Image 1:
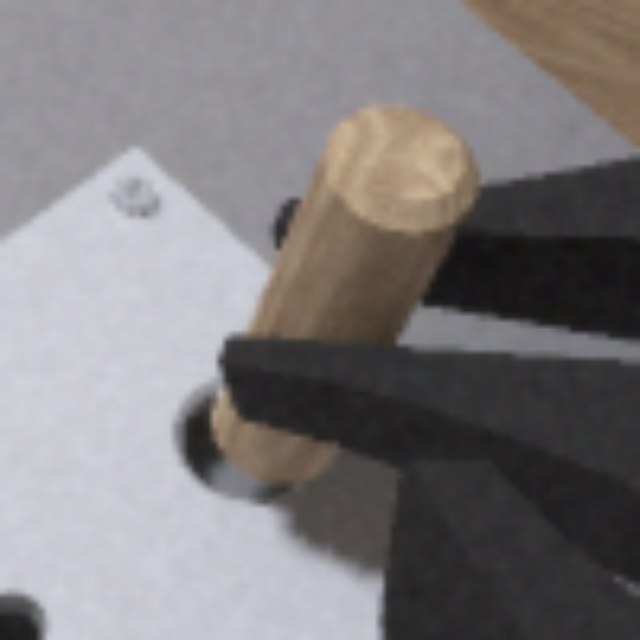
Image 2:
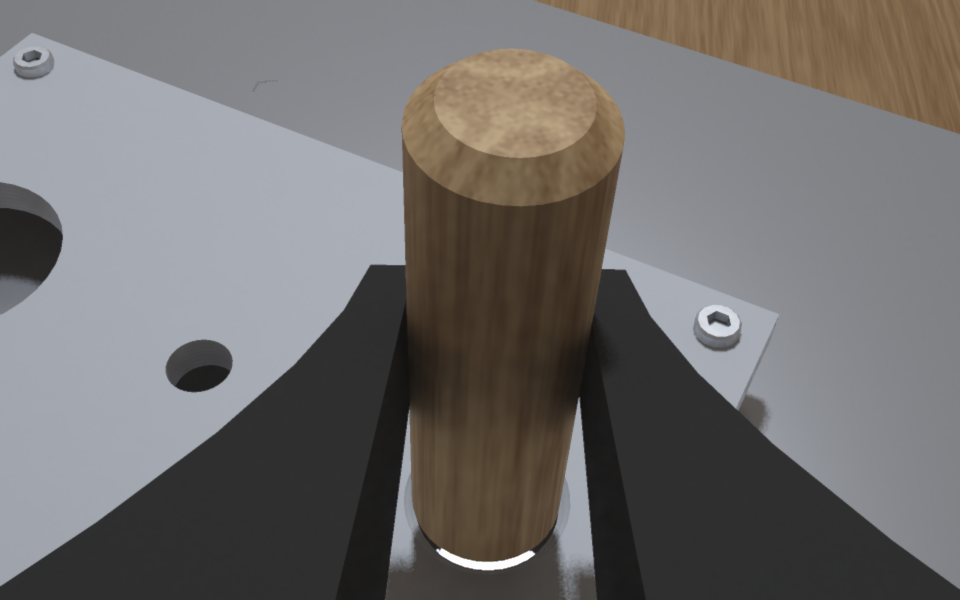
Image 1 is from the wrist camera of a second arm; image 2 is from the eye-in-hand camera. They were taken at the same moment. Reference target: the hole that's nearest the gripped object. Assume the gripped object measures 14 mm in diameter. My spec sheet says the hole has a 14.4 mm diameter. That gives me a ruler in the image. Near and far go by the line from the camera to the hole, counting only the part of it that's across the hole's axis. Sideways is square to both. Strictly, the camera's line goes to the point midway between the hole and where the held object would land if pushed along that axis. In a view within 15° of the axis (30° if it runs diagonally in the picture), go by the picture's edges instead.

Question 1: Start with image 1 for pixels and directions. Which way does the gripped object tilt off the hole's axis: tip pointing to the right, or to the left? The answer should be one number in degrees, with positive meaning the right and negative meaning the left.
-2
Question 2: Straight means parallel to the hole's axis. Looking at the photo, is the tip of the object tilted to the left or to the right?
To the left.
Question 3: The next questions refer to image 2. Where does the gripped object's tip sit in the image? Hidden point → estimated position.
(485, 504)
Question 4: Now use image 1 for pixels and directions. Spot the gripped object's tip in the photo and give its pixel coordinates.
(271, 436)
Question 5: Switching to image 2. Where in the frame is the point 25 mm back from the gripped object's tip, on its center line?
(496, 349)
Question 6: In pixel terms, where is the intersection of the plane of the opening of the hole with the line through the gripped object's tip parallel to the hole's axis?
(484, 518)
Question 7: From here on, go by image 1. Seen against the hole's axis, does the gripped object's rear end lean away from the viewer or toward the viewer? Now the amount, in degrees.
Away, 1 degree
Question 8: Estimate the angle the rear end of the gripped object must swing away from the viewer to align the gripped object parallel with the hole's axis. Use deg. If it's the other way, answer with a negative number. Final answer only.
-1
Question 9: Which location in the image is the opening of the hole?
(247, 439)
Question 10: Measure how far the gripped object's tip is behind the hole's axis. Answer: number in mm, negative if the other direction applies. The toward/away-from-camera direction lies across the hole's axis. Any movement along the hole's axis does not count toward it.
0
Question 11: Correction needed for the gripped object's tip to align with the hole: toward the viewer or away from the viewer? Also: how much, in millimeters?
0 mm
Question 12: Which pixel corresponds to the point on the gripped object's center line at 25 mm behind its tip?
(331, 311)
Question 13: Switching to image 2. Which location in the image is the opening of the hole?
(487, 498)
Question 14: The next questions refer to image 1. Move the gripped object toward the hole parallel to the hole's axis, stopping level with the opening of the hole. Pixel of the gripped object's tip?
(266, 447)
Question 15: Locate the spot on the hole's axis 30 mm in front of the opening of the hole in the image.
(306, 290)
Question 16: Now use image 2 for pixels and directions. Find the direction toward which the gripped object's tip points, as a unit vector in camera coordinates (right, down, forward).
[-0.03, 0.63, 0.78]
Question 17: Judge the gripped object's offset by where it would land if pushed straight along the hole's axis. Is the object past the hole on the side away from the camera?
No
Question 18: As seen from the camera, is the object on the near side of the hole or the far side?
near
